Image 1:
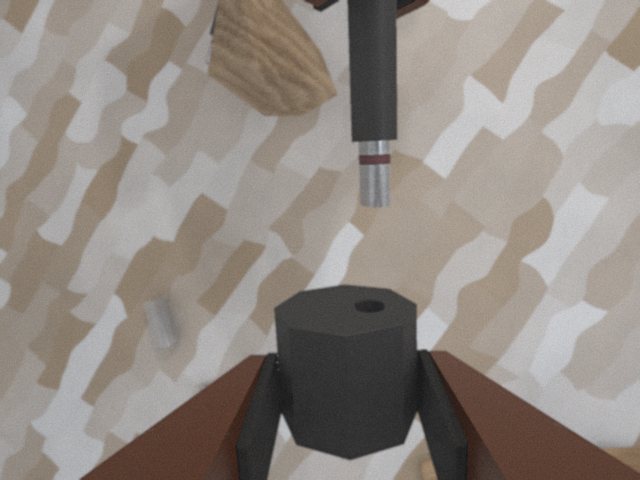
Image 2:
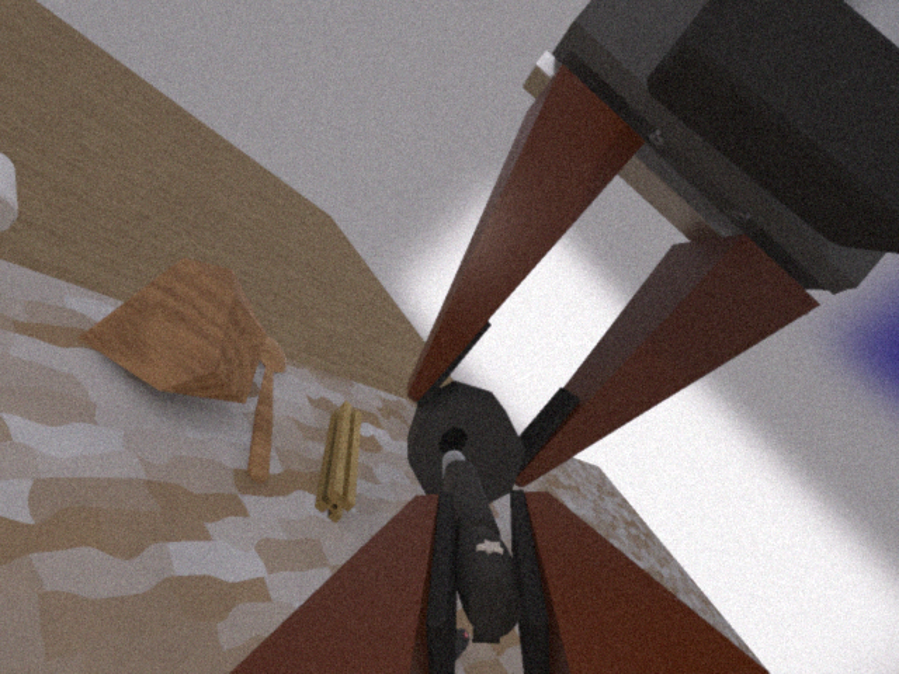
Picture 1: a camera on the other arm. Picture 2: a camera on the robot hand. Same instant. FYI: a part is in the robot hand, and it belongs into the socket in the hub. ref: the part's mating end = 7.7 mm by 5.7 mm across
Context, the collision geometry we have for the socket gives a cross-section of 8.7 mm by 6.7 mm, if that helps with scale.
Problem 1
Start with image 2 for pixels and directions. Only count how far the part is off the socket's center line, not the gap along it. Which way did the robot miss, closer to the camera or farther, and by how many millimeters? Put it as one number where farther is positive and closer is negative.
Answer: -1.4 mm
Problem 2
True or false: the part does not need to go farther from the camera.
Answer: False
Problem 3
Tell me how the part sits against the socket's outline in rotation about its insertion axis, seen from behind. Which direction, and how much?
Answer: Counterclockwise, 37 degrees
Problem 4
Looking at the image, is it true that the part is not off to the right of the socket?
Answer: Yes
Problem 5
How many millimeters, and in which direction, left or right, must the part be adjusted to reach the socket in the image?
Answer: 1.5 mm, right
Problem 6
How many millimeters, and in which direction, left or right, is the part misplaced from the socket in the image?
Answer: 1.5 mm, left
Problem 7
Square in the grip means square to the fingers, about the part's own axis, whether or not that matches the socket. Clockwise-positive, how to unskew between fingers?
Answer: -7°
